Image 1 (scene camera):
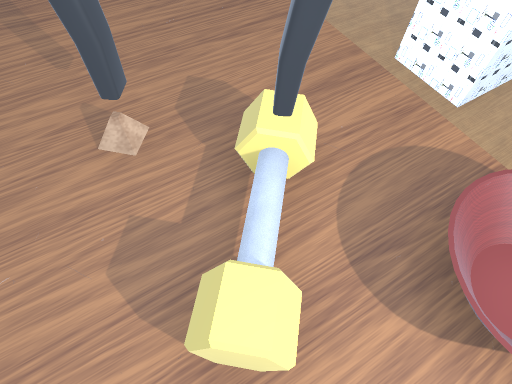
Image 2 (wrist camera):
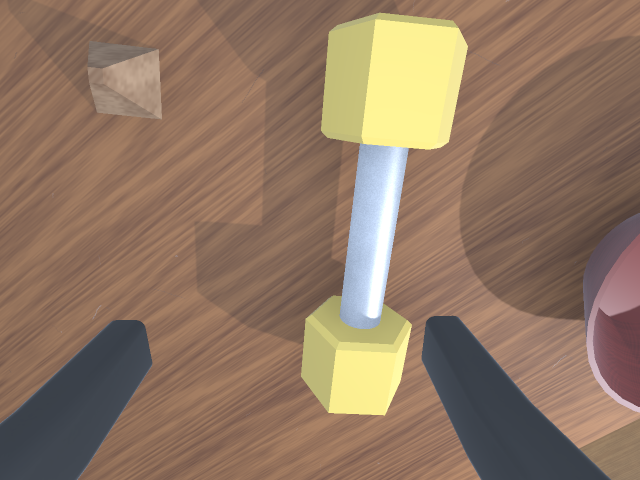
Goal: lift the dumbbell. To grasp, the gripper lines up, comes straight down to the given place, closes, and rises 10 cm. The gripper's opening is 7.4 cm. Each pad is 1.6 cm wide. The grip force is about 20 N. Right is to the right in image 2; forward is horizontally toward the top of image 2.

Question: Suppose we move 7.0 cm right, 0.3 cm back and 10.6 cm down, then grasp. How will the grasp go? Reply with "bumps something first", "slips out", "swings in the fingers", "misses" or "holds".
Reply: bumps something first

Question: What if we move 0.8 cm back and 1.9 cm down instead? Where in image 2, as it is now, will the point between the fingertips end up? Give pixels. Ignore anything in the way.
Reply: (292, 327)

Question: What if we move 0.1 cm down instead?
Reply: (288, 341)

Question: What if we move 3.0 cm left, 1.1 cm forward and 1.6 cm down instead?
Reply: (189, 282)

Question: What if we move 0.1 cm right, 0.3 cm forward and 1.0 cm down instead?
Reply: (291, 312)

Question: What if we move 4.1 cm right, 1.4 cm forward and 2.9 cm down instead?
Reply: (410, 253)

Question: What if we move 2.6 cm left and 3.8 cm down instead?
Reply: (224, 281)

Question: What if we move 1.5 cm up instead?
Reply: (284, 382)

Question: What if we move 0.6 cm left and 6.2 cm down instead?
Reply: (281, 256)
